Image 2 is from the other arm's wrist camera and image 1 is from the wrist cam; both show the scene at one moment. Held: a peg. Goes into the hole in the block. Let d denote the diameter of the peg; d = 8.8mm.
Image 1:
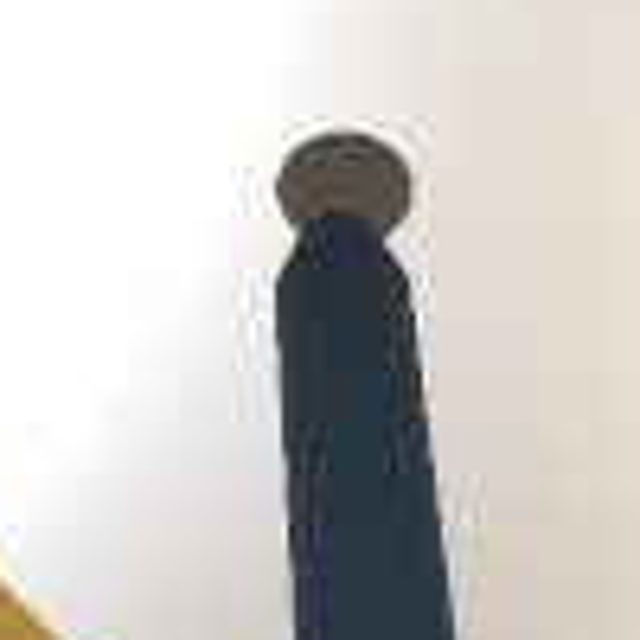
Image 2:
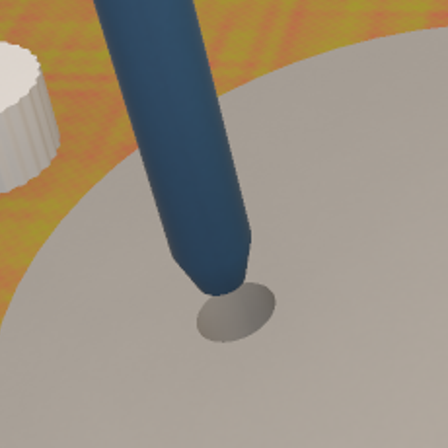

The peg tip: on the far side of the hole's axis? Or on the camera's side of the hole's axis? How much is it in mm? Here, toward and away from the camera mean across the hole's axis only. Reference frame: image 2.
Camera's side, 0.7 mm
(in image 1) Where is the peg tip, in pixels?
(337, 243)
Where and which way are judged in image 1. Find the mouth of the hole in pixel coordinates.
(344, 190)
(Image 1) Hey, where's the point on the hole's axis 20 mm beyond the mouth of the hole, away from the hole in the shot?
(337, 362)
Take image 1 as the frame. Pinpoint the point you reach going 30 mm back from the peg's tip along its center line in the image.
(368, 573)
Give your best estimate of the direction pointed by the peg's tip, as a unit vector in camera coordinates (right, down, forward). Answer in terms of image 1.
[0.01, -0.56, 0.83]
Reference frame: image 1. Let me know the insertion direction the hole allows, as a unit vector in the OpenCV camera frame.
[0.10, -0.48, 0.87]
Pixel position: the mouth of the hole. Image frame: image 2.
(235, 311)
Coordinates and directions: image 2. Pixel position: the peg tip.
(221, 279)
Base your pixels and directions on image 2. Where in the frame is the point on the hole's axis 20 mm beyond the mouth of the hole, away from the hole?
(172, 174)
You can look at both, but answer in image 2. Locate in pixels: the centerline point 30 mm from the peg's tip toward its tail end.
(154, 40)
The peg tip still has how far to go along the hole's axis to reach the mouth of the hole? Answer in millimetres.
5.6 mm
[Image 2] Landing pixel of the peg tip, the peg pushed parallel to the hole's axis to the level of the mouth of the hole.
(238, 315)
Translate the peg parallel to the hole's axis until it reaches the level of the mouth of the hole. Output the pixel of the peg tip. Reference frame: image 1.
(339, 198)
